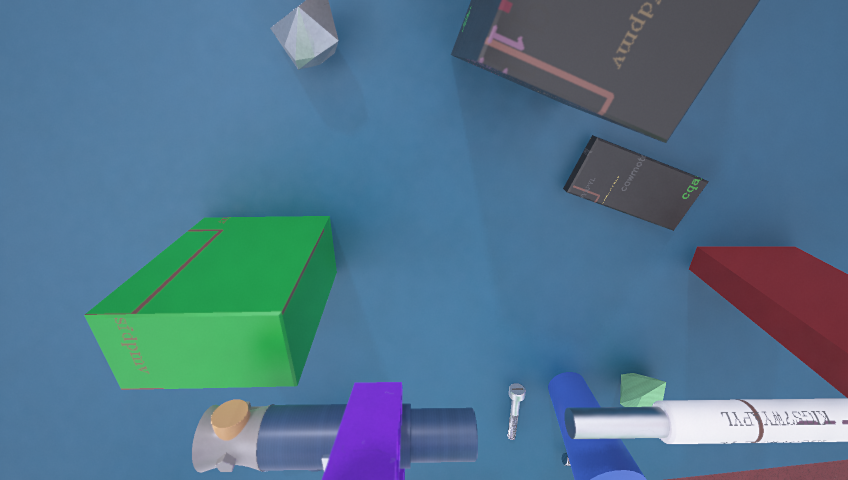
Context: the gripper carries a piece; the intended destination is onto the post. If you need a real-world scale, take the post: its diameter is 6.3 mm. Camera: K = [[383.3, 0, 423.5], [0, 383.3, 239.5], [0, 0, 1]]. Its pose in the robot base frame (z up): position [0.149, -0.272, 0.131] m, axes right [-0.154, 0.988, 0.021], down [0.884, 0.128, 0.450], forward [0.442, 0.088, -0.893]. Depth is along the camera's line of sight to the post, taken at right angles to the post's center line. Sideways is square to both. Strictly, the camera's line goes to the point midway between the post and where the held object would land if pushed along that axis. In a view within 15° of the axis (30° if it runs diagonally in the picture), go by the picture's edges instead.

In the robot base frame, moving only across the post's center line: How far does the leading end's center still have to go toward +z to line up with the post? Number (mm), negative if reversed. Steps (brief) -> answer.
Move toward the bottom of the picture ≈ -1.9 mm, along [0.59, 0.09, 0.80]
Move further from the camera ≈ -3.0 mm, along [0.79, 0.12, -0.60]
z: -1.9 × 0.8 + -3.0 × -0.6 = 0.3 mm
Answer: 0.3

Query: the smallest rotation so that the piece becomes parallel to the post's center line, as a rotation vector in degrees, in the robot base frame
[0, 0, 0]

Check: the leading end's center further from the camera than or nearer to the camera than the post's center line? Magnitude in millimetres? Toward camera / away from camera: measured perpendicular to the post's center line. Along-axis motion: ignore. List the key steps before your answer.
Leading end at (474, 433), post at (569, 423)
Gap along the axis ≈ 20.9 mm
Pushed straight on, it lands at (566, 432)
Its miss has a component of 4.8 px further from the camera
Scale that way ≈ 1.59 px/mm
Offset = 4.8 / 1.59 = 3.0 mm
Answer: Further, 3.0 mm

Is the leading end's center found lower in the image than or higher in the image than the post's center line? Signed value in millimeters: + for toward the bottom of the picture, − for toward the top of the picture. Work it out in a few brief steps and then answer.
Leading end at (474, 433), post at (569, 423)
Gap along the axis ≈ 20.9 mm
Pushed straight on, it lands at (566, 432)
Its miss has a component of 9.6 px toward the bottom of the picture
Scale that way ≈ 5.04 px/mm
Offset = 9.6 / 5.04 = 1.9 mm
Answer: 1.9

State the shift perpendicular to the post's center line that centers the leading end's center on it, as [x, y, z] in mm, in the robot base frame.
[-3.5, -0.5, 0.3]

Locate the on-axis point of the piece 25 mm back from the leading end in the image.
(362, 435)

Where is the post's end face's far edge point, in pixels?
(565, 423)

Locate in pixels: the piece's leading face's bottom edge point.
(476, 461)

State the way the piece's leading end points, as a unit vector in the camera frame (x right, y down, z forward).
[1.00, 0.00, 0.02]

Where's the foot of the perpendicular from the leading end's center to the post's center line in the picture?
(475, 424)

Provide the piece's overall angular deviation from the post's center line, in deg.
0°
